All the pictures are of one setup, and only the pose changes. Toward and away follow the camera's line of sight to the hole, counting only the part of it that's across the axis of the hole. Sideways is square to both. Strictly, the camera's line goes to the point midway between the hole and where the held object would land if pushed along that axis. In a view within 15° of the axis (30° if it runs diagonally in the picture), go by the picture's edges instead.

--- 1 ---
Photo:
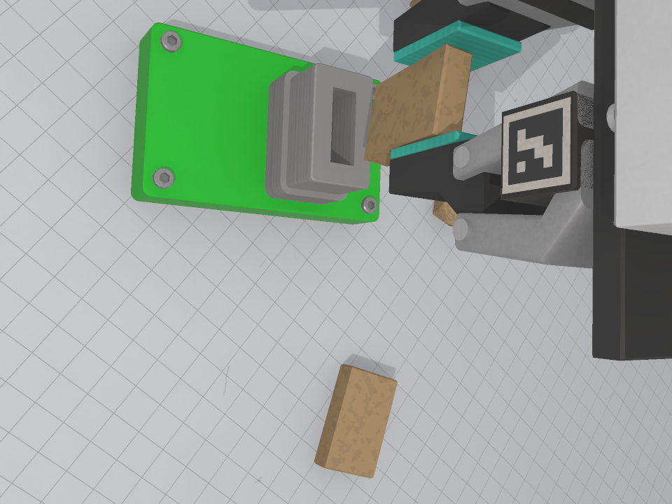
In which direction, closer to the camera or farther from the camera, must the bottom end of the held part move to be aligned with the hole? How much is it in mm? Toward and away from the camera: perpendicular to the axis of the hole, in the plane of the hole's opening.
closer, 3 mm
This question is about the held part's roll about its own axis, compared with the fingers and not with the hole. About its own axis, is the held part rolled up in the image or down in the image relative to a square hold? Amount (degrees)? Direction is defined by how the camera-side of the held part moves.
up, 8°
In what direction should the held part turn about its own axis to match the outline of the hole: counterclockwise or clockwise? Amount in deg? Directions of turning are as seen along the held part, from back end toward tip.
counterclockwise, 8°
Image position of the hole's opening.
x=343, y=126
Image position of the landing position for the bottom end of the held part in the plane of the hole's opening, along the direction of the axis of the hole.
x=355, y=135

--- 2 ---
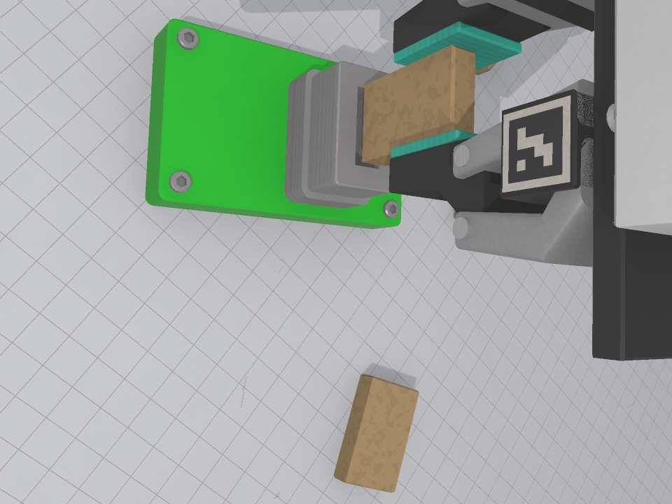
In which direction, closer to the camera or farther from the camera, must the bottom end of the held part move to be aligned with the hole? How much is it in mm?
0 mm
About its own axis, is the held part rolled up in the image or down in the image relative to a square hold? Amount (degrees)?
0°
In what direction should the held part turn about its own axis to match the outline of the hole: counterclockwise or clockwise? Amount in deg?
0°
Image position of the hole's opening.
x=368, y=127
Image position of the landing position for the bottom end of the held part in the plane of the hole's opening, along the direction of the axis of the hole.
x=368, y=127

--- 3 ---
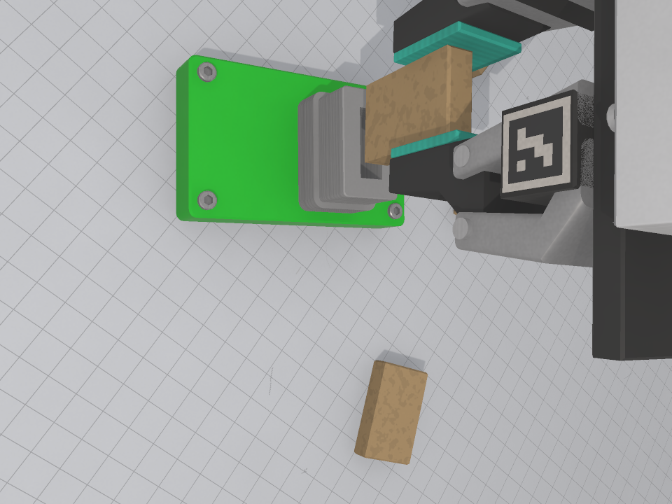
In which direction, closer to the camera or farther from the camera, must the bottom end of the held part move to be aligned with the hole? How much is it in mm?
farther, 11 mm
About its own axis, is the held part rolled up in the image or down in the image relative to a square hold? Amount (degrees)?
down, 1°
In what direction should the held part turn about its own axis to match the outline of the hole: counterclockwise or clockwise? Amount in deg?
counterclockwise, 2°
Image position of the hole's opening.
x=371, y=143
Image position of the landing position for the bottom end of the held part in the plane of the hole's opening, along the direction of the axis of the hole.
x=339, y=139

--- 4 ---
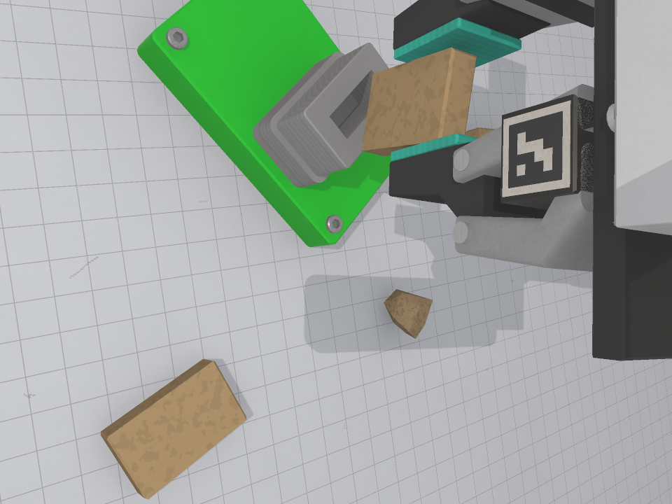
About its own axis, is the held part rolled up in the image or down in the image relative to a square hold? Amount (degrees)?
up, 4°
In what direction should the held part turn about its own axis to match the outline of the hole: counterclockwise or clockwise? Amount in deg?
clockwise, 37°
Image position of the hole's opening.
x=359, y=103
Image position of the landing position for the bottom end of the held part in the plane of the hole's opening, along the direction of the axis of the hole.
x=363, y=120

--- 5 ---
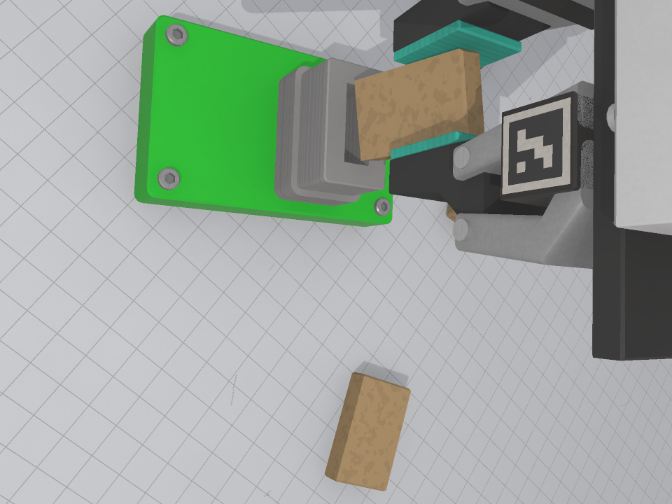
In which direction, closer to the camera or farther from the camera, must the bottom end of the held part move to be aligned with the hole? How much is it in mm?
0 mm
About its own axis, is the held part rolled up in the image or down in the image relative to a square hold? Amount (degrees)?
down, 10°
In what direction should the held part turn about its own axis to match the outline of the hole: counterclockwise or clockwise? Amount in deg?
clockwise, 10°
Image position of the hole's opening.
x=357, y=124
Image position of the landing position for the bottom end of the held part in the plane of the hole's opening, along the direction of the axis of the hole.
x=357, y=124

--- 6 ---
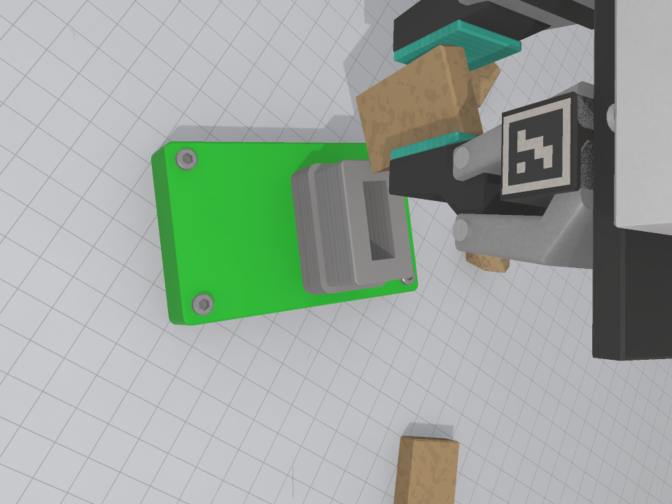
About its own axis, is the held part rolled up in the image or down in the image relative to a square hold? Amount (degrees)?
down, 14°
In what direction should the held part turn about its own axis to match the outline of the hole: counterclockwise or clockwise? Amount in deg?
clockwise, 5°
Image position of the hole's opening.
x=379, y=220
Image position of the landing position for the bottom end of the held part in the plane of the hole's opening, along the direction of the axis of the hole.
x=367, y=137

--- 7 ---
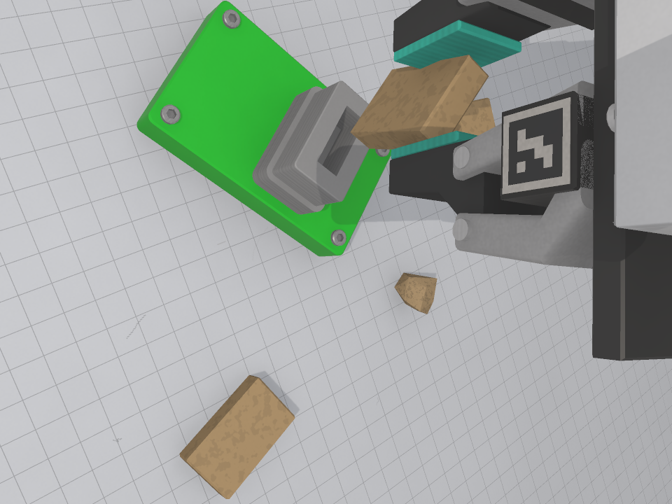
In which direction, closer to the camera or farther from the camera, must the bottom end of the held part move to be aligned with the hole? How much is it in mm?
farther, 4 mm
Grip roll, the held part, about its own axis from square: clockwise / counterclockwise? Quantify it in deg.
clockwise, 29°
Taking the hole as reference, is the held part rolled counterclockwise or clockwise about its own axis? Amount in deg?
clockwise, 1°
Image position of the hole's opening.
x=341, y=140
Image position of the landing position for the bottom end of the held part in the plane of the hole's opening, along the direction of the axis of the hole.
x=328, y=128

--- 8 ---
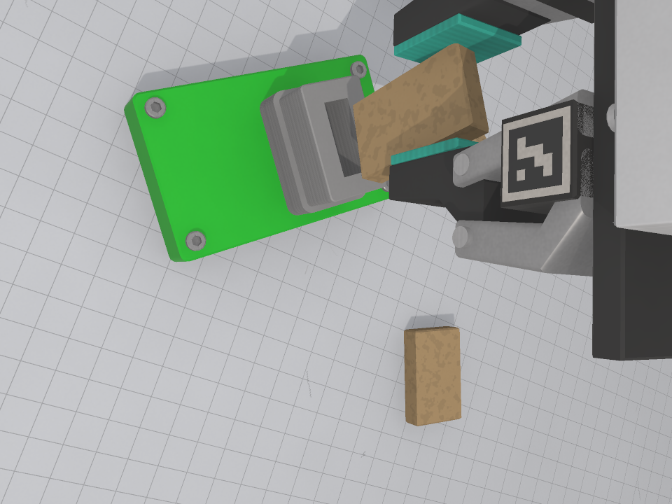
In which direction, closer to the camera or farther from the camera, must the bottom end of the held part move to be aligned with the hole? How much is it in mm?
farther, 4 mm
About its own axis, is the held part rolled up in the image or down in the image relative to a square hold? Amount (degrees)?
up, 2°
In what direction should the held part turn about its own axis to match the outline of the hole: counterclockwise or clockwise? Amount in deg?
counterclockwise, 21°
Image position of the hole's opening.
x=345, y=137
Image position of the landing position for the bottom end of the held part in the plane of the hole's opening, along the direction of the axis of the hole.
x=339, y=153
